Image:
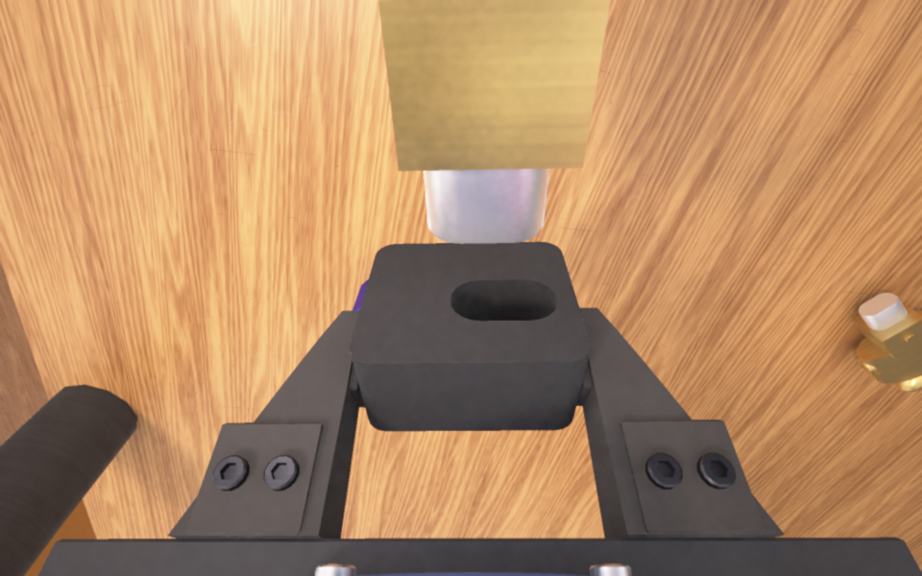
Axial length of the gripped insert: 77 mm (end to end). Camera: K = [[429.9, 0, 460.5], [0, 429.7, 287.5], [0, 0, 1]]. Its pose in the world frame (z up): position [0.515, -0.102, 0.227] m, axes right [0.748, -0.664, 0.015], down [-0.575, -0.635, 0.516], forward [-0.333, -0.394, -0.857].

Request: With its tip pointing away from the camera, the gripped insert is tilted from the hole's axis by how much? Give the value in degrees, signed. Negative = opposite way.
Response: 0
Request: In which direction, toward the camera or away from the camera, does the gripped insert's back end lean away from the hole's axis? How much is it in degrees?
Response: 0°
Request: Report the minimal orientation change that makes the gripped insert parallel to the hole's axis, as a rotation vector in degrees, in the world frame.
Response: [0, 0, 0]
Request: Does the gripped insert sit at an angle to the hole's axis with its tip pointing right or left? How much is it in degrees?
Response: 0°
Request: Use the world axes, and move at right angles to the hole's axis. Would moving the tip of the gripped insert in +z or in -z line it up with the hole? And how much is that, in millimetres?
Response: 2 mm +z
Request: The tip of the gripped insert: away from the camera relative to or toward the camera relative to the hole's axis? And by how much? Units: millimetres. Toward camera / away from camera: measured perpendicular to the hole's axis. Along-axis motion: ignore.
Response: 2 mm away
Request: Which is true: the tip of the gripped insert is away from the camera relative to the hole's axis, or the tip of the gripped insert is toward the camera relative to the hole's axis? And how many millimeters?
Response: 2 mm away
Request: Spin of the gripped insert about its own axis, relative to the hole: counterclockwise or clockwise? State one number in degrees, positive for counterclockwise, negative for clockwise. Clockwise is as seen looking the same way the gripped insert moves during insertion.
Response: 0
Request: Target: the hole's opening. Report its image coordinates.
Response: (503, 299)
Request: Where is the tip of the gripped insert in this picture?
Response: (485, 226)
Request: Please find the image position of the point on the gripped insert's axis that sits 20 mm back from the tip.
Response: (487, 107)
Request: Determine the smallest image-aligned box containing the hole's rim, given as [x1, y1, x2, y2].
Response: [450, 279, 557, 320]
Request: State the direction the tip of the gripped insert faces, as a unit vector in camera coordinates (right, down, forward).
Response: [0.02, 0.78, 0.63]
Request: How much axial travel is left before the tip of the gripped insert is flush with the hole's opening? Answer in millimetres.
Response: 15 mm
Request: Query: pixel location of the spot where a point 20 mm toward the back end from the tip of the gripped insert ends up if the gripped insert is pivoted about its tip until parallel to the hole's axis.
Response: (487, 107)
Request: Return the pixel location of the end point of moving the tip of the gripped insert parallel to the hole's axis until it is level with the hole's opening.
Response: (484, 293)
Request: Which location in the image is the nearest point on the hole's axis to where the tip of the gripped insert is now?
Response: (507, 231)
